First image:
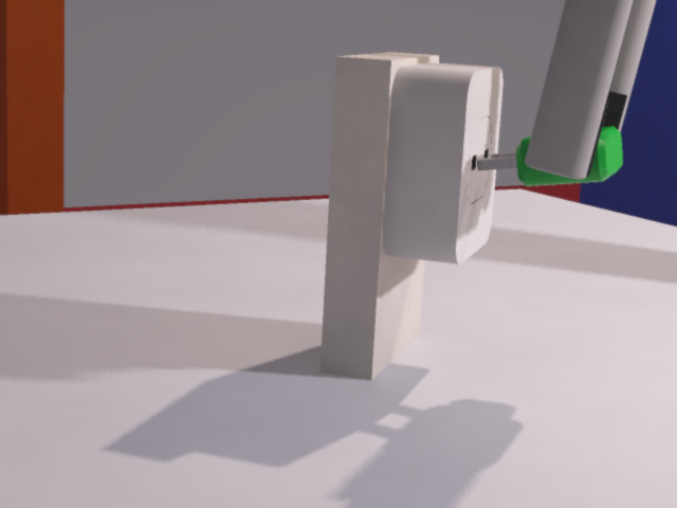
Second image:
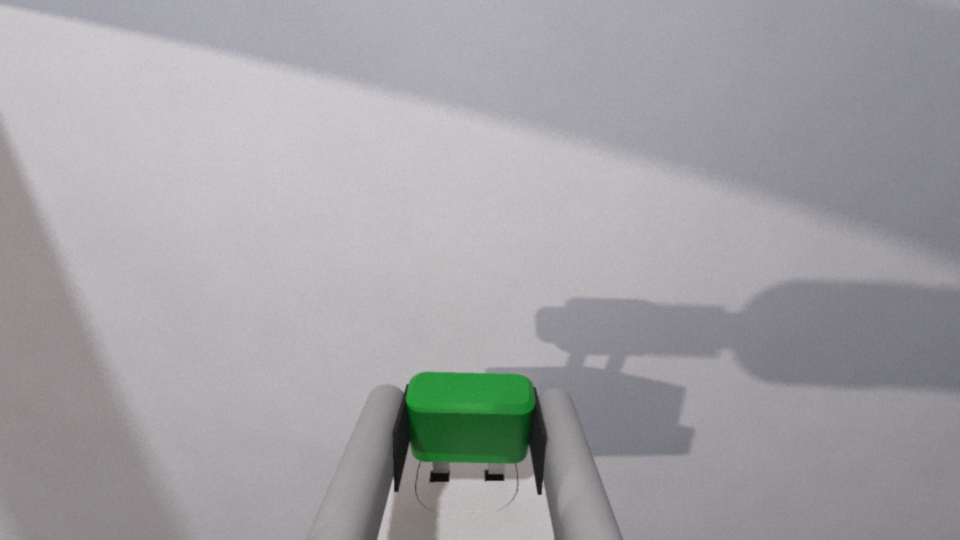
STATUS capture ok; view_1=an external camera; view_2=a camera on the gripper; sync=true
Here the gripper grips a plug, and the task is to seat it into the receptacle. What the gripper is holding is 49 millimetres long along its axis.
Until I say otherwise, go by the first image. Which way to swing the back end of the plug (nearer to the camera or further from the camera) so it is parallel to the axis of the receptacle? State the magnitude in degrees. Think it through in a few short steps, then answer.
If it were straight, the plug would be seen about 79° from end-on
It's seen about 75° from end-on
Its back end leans 79 - 75 = 4° nearer to the camera, so its tip points further from the camera
So: Further, 4 degrees
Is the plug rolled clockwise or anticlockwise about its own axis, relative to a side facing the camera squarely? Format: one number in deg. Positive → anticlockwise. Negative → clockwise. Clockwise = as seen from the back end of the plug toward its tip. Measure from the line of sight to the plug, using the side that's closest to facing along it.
5
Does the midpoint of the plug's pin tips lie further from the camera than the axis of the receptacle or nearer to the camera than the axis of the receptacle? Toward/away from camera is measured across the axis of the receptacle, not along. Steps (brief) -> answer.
The first image: tip at (486, 161), receptacle at (480, 159)
The second image: tip at (468, 469), receptacle at (467, 475)
Let g be the gap along the axis, d the offset away from the first image's camera, and s the offset downward in the first image
s ≈ 0.7 mm
In the first image it looks 2.5 mm out along the axis: 0.98 g + 0.2 d = 2.5
In the second image it looks 0.8 mm across the axis (right is positive): -0.98 d + 0.18 s = 0.8
Solving: g = 2.7 mm, d = -0.7 mm
So: Nearer
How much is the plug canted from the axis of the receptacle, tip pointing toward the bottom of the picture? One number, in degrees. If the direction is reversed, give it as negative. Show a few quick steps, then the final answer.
Tip at (486, 161)
30 mm back along its center line: (563, 156)
If it were straight, that would be at (564, 169)
The difference has a component of 12.8 px toward the top of the picture
At about 2.65 px/mm, that's 12.8 / 2.65 = 4.8 mm
Its back end leans asin(4.8 / 30) = 9° that way, so its tip points toward the bottom of the picture
So: 9
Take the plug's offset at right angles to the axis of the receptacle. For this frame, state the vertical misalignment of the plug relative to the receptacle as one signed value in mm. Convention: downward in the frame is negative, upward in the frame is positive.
-0.7 mm
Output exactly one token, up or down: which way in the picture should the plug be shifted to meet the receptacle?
up
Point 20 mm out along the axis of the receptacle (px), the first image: (531, 164)
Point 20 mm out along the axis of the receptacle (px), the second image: (465, 438)
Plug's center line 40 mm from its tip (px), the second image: (470, 404)
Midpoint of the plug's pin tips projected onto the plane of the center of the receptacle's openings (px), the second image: (469, 474)
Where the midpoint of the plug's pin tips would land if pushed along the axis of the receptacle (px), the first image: (479, 161)
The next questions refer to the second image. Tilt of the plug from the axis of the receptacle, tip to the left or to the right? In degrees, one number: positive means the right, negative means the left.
-2
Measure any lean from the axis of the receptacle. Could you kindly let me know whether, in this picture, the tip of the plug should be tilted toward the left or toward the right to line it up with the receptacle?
The tip should be tilted toward the right.
